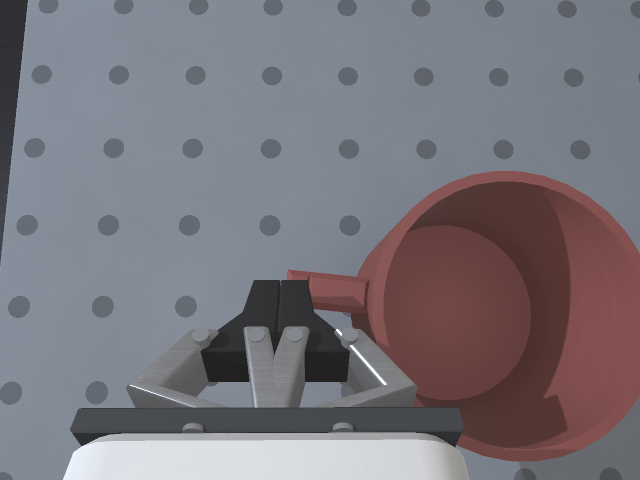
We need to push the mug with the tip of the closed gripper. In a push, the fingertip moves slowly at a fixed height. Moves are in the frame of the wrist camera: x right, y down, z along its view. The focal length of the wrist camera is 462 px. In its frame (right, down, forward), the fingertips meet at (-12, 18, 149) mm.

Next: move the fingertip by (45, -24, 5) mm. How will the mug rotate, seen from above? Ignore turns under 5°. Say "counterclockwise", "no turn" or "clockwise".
clockwise

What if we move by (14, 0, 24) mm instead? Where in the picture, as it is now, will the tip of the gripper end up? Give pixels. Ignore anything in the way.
(324, 288)

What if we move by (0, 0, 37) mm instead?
(289, 283)

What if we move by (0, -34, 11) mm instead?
(284, 192)

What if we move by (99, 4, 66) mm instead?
(506, 287)

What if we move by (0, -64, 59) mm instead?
(292, 137)

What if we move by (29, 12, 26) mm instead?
(364, 319)

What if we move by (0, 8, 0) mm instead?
(281, 322)

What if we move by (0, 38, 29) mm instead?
(287, 384)
